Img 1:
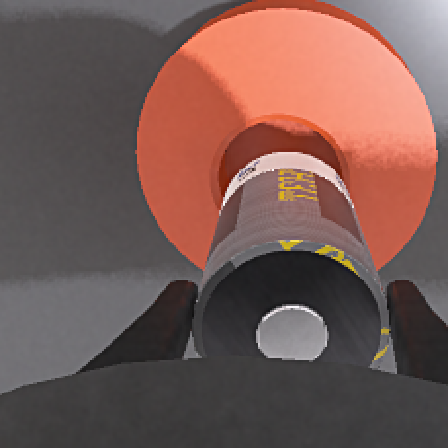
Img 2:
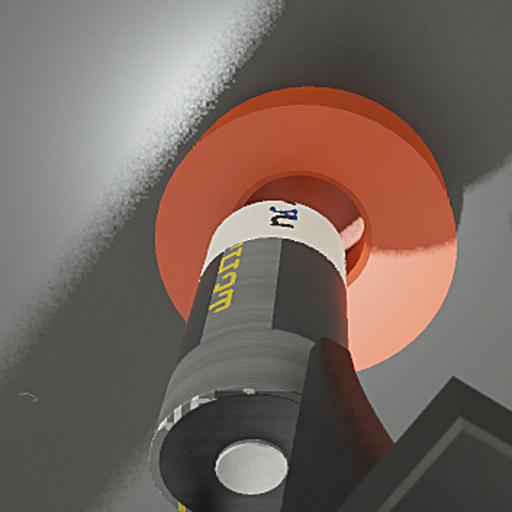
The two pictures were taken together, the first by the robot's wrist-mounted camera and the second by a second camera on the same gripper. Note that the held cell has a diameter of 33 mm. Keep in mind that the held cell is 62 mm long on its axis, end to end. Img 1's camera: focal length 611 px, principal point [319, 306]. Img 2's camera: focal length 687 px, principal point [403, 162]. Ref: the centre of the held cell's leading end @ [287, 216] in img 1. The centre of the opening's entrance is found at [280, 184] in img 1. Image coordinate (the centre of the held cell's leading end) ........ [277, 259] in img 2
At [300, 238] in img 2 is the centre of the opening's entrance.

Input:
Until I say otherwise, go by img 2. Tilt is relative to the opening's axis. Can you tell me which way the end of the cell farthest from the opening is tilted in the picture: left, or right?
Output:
Right

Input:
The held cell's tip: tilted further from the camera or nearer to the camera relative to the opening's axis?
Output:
nearer

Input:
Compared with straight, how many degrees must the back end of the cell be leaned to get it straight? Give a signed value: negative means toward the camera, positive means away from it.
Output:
-5°

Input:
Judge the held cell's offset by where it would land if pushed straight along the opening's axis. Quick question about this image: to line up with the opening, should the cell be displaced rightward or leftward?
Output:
It should be displaced rightward.

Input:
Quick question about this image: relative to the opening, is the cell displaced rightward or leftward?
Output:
It's displaced leftward.
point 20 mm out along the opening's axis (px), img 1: [276, 216]
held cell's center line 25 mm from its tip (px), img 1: [289, 252]
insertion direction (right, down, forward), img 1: [0.00, -0.55, 0.84]
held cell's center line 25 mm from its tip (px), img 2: [269, 324]
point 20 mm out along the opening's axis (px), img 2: [291, 274]
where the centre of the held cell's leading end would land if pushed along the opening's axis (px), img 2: [283, 238]
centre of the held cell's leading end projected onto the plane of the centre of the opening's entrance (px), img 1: [289, 197]

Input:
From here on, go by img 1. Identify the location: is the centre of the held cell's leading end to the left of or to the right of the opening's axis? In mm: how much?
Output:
right, 3 mm
